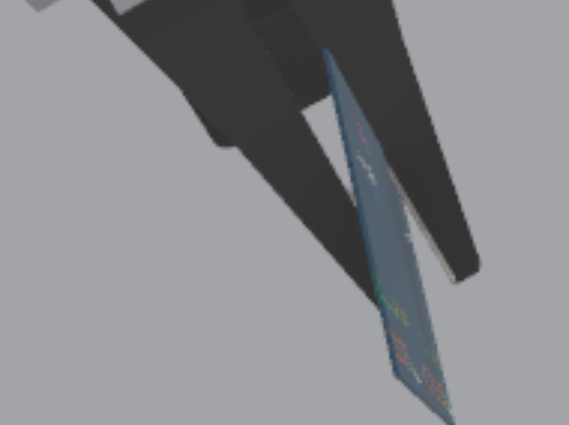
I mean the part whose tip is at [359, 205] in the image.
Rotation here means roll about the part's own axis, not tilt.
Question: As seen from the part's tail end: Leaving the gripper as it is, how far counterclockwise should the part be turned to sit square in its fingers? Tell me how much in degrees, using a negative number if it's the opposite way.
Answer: -17
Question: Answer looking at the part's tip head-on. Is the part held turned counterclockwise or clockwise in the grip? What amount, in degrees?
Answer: 17° clockwise
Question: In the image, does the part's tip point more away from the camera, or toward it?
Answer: toward
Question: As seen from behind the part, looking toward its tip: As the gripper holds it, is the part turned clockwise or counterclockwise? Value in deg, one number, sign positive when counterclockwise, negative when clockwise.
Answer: 17
